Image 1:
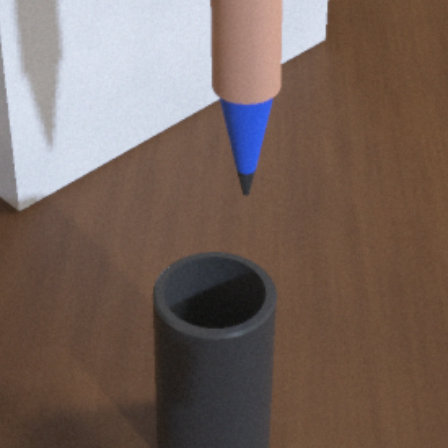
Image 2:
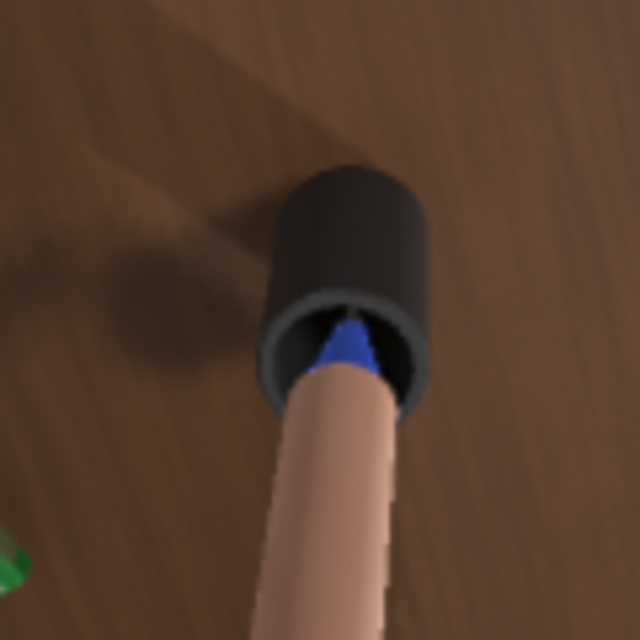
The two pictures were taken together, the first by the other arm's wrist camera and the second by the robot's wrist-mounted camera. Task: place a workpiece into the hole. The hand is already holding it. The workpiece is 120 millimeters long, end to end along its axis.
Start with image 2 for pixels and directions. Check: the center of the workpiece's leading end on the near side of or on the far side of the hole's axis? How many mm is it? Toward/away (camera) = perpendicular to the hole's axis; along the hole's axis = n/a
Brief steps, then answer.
Image 2: leading end at [352, 311], hole at [342, 368]
Image 1: leading end at [246, 193], hole at [214, 291]
Let g be the gap along the axis, d the offset away from image 2's camera, and s the offset to the right in image 2
s ≈ 0.6 mm
In image 2 it looks -5.5 mm out along the axis: 0.49 g + 0.87 d = -5.5
In image 1 it looks 13.9 mm out along the axis: 0.73 g - 0.65 d - 0.23 s = 13.9
Solving: g = 9.1 mm, d = -11.4 mm
Answer: 11.4 mm to the near side
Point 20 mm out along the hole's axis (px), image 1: [215, 179]
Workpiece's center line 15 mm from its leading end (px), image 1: [246, 107]
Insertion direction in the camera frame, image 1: [0.01, 0.84, 0.55]
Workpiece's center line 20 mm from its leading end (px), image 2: [340, 419]
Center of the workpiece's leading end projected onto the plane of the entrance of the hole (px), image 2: [355, 267]
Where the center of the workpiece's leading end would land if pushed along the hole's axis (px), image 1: [244, 242]
